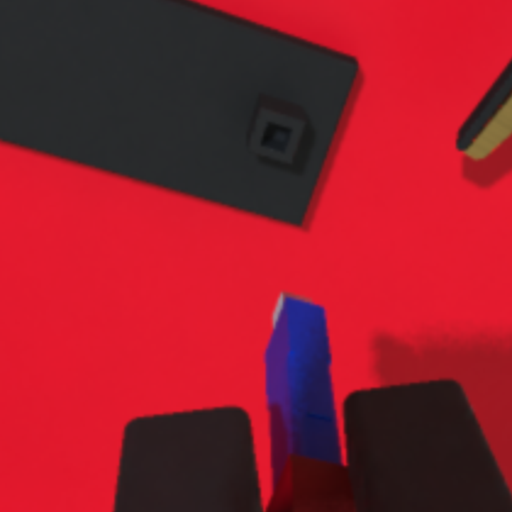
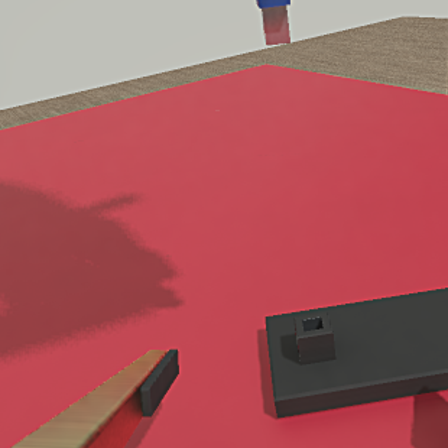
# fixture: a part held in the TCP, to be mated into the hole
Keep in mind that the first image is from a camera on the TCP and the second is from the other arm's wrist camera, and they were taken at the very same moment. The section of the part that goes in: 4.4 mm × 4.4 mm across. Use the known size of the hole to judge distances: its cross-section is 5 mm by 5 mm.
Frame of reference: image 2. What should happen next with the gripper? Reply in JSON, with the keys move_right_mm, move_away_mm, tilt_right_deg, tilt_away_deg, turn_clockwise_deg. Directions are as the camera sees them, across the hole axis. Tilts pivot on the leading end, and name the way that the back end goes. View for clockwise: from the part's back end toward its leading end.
{"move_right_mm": 0.0, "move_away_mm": -0.3, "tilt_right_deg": 0, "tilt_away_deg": 0, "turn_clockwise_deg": 0}
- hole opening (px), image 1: (276,137)
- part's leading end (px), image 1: (292,307)
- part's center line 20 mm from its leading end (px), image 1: (299,391)
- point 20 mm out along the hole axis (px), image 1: (280,179)
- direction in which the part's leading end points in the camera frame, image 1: [-0.11, -0.58, 0.81]
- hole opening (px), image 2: (312,324)
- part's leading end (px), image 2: (277,42)
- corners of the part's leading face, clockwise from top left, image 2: (265,42), (288,39), (290,42), (266,46)
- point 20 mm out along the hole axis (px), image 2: (304,254)
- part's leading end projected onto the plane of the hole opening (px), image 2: (312,323)
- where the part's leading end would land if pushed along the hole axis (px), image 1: (275,138)

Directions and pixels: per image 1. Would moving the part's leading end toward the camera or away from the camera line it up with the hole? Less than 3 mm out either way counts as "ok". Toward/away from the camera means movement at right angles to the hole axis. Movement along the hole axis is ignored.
ok
